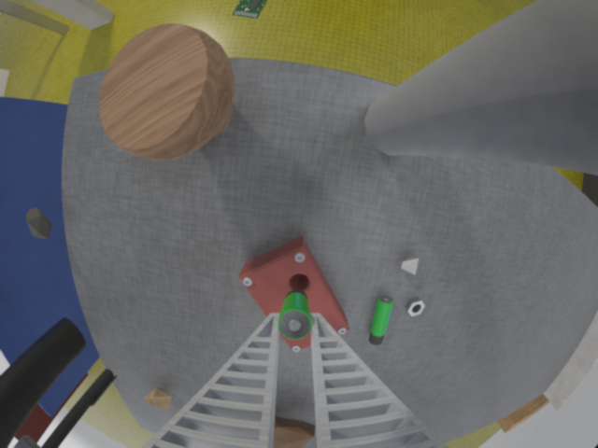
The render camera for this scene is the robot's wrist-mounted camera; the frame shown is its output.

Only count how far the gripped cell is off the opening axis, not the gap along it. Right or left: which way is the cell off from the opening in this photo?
It's off to the left.
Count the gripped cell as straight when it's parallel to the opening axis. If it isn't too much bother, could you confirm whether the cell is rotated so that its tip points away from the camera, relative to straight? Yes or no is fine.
Yes
